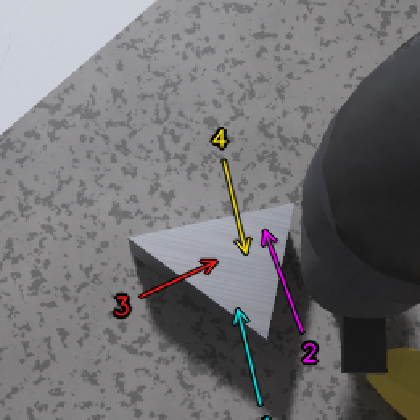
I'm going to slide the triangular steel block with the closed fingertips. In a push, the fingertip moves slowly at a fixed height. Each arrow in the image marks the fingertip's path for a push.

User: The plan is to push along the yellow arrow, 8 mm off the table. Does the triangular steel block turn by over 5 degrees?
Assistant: Yes.
